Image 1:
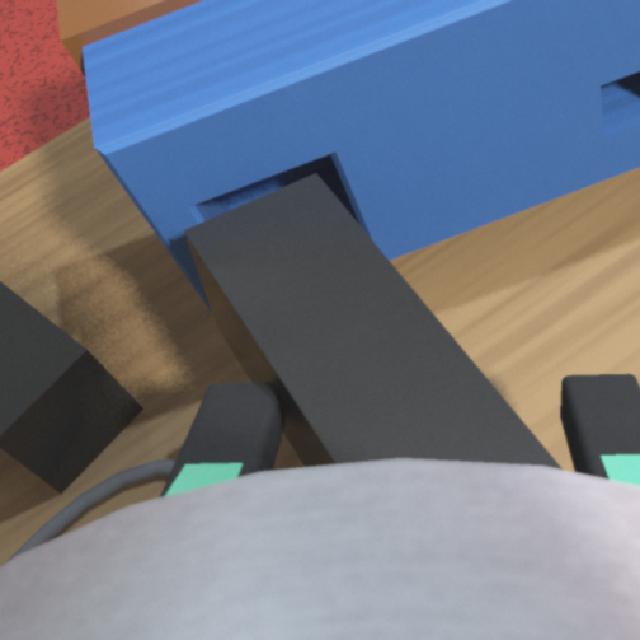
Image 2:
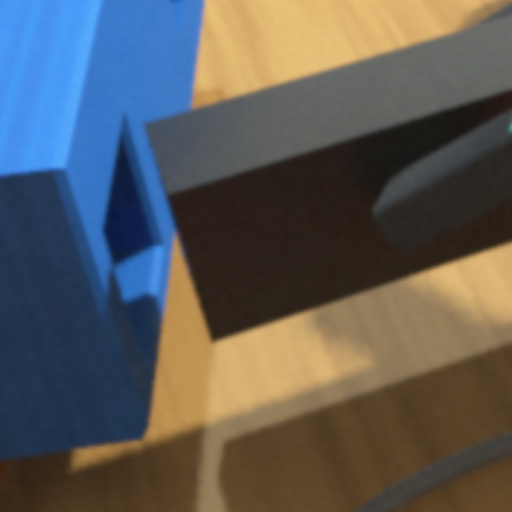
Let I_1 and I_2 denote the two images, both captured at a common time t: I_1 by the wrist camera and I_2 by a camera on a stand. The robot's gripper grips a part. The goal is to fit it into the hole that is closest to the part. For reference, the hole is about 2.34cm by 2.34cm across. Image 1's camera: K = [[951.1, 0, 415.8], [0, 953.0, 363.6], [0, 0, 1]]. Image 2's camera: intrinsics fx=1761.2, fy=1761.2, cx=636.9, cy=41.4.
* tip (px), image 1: [264, 252]
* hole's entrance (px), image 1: [287, 230]
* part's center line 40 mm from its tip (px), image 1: [386, 422]
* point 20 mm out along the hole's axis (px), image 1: [311, 319]
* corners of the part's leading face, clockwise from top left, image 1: [183, 230], [316, 173], [334, 272], [217, 327]
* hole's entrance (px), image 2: [135, 239]
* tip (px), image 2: [176, 231]
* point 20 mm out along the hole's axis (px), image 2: [283, 220]
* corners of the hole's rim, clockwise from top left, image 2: [125, 118], [162, 245], [146, 362], [104, 231]
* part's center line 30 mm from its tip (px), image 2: [392, 163]
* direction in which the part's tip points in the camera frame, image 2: [-0.92, 0.28, -0.28]
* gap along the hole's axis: 7 mm
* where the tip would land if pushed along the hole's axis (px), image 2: [125, 237]
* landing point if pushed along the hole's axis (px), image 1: [257, 224]
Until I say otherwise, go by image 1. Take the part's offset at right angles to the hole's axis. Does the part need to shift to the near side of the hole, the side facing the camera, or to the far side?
far
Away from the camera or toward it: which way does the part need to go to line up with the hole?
away
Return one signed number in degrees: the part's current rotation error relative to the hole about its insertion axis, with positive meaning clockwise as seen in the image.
11
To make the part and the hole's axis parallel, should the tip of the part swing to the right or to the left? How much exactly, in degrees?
right, 16 degrees
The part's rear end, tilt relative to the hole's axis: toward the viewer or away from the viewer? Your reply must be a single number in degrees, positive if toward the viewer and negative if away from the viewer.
3
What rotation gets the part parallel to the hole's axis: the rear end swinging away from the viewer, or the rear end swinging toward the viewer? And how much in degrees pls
away, 3 degrees
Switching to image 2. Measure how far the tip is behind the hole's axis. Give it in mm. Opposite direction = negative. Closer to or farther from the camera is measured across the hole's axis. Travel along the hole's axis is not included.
-6
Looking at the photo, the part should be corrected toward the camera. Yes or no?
No
